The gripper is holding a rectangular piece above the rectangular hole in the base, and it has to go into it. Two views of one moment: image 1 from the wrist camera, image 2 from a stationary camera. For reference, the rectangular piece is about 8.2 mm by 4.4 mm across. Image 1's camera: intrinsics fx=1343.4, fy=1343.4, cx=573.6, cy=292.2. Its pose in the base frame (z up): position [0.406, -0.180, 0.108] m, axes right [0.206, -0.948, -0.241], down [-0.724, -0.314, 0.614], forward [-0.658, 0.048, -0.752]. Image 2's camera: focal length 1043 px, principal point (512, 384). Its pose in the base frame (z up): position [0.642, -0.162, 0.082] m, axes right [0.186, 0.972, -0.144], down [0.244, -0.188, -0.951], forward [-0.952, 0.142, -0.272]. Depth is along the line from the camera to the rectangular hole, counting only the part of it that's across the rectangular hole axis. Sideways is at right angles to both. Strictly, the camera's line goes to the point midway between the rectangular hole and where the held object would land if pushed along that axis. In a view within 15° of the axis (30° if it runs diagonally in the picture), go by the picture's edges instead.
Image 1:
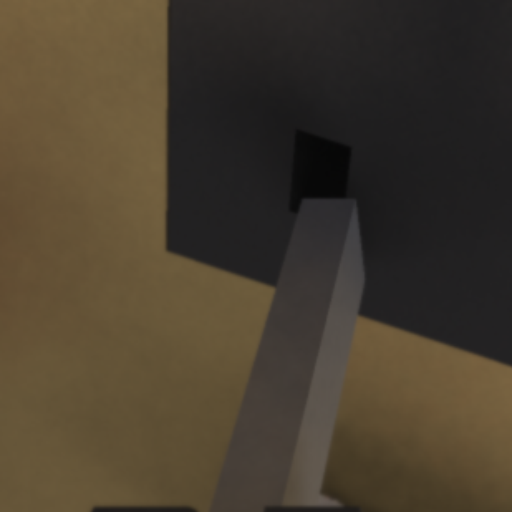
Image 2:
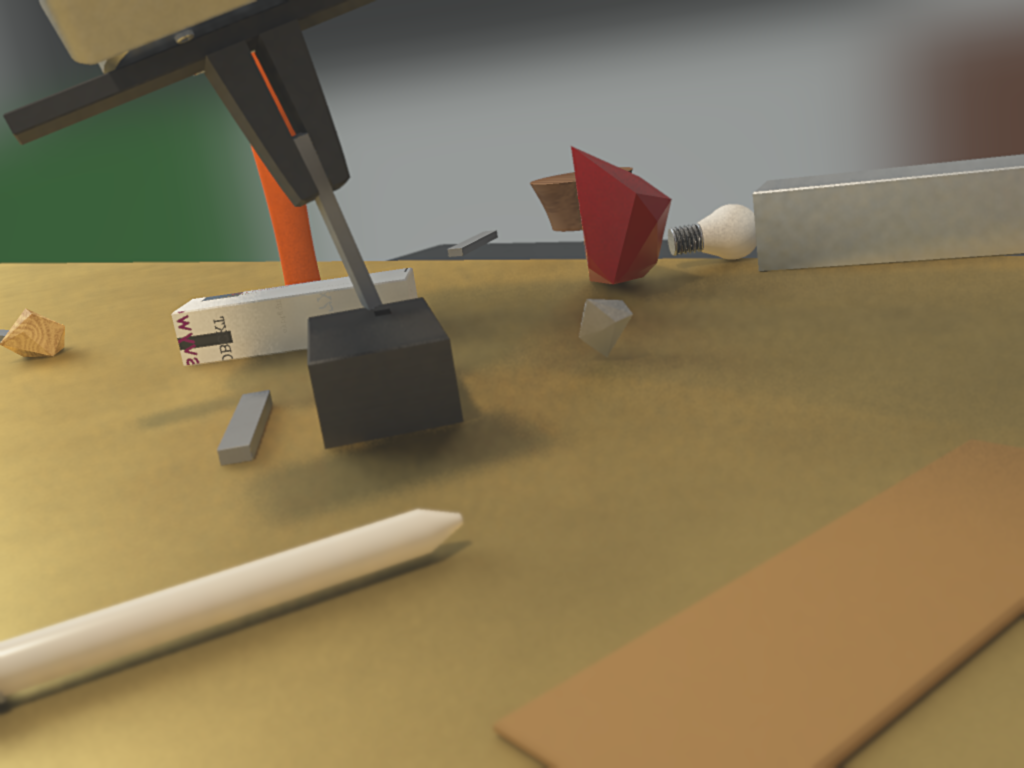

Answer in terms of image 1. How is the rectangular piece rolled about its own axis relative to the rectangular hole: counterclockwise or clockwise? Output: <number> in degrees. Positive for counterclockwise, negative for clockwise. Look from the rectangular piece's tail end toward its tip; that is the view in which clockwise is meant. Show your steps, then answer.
Across its tip, its midline runs from (308, 239) to (360, 239)
Matched to the rectangular hole, that would run from (308, 234) to (360, 243)
So it's rolled about 13° counterclockwise
So: 13
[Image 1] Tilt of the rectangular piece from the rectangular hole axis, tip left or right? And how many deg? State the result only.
left, 10°
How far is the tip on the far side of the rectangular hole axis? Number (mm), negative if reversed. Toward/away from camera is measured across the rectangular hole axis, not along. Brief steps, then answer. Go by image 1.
Image 1: tip at (334, 239), rectangular hole at (319, 179)
Image 2: tip at (372, 305), rectangular hole at (382, 312)
Let g be the gap along the axis, d the offset away from image 1's camera, and s the offset to the right in image 1
s ≈ 3.8 mm
In image 1 it looks 3.4 mm out along the axis: 0.67 g + 0.74 d - 0.02 s = 3.4
In image 2 it looks 2.7 mm out along the axis: 0.98 g + 0.18 d + 0.06 s = 2.7
Solving: g = 2.0 mm, d = 2.9 mm
So: 2.9
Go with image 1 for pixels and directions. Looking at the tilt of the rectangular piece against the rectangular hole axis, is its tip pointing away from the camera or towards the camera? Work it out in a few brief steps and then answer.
Tip at (334, 239)
20 mm back along its center line: (295, 396)
If it were straight, that would be at (231, 399)
The difference has a component of 29.8 px towards the camera
At about 8.87 px/mm, that's 29.8 / 8.87 = 3.4 mm
Its tail end leans asin(3.4 / 20) = 10° that way, so its tip points away from the camera
So: away
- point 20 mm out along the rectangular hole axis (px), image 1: (213, 332)
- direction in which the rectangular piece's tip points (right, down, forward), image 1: [0.00, -0.60, 0.80]
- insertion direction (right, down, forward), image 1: [0.24, -0.61, 0.75]
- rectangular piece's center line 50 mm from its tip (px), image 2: (302, 147)
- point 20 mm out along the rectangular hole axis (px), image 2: (370, 246)
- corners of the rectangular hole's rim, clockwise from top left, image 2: (373, 311), (389, 308), (391, 313), (375, 316)
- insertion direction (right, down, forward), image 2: [0.14, 0.95, 0.27]
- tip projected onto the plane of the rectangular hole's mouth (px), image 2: (373, 311)
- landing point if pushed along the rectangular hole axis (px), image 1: (343, 225)
